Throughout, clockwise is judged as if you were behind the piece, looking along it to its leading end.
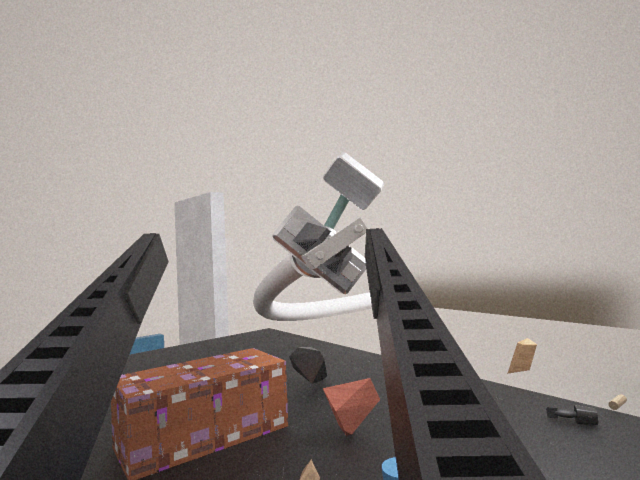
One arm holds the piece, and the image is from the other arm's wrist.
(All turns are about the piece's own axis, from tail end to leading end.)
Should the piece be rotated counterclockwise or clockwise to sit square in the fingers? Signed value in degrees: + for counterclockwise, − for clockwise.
-17

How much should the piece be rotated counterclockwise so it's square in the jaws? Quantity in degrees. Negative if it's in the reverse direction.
-17
